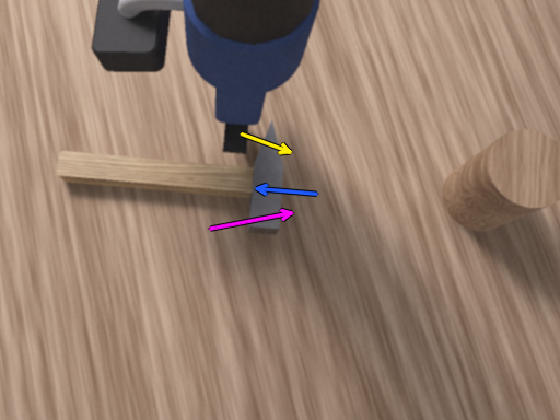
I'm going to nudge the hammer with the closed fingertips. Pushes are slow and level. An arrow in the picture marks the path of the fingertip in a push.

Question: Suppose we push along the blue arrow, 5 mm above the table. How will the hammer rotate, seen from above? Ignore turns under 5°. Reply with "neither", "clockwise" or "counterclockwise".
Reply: neither
